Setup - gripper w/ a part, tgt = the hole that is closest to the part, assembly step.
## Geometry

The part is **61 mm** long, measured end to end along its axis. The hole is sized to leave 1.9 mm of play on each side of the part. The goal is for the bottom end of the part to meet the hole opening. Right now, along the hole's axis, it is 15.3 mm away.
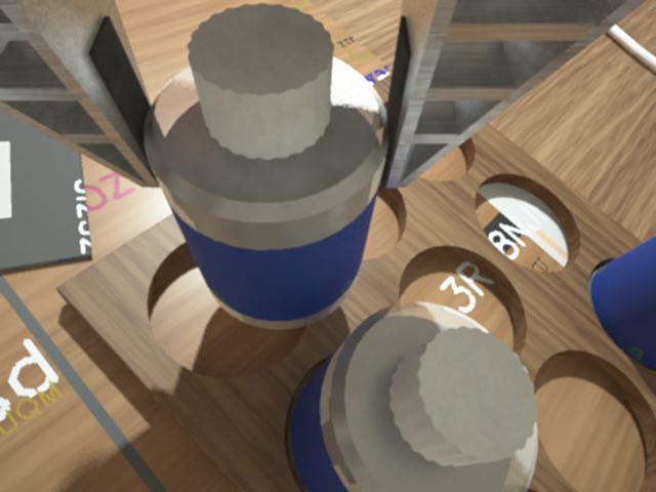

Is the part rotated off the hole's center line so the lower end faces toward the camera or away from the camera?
Away
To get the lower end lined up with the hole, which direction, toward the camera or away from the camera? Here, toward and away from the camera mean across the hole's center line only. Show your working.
Lower end at x=282, y=257, hole at x=232, y=297
Gap along the axis ≈ 15.3 mm
Pushed straight in, it lands at x=274, y=282
Its miss has a component of 23.9 px away from the camera
Scale that way ≈ 3.24 px/mm
Offset = 23.9 / 3.24 = 7.4 mm
So: Toward
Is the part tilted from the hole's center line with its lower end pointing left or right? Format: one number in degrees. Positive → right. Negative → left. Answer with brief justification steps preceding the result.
Lower end at x=282, y=257
50 mm back along its center line: x=267, y=108
If it were straight, that would be at x=329, y=114
The difference has a component of 61.5 px left
At about 6.23 px/mm, that's 61.5 / 6.23 = 9.9 mm
Its top leans asin(9.9 / 50) = 11° that way, so its lower end points right
So: 11
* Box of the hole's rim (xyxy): [147, 230, 309, 377]
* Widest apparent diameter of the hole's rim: 163 px
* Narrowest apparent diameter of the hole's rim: 148 px
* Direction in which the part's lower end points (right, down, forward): [-0.04, 0.50, 0.86]
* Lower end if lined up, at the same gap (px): x=235, y=273
